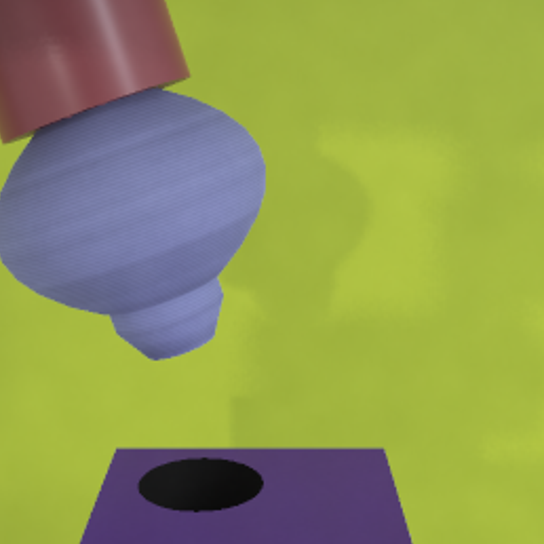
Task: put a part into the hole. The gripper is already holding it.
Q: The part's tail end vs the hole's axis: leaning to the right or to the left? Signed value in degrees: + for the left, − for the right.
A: 17.6
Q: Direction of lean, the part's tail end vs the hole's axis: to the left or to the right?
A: Left
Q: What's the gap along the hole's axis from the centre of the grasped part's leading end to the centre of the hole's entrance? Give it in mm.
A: 19.4 mm
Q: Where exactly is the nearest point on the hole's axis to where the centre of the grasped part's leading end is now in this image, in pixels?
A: (196, 353)
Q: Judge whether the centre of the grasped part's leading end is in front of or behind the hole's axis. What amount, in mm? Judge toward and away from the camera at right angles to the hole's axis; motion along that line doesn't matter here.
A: 4.4 mm behind
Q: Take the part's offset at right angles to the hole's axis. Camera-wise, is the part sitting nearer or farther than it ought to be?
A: farther
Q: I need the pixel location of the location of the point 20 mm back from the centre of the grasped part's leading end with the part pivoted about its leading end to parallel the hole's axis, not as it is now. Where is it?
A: (177, 203)
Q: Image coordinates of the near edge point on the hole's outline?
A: (202, 511)
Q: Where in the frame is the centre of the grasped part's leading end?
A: (181, 345)
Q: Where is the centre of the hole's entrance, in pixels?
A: (200, 483)
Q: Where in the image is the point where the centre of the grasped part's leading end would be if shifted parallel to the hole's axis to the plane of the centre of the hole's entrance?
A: (185, 471)
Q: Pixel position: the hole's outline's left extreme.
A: (137, 485)
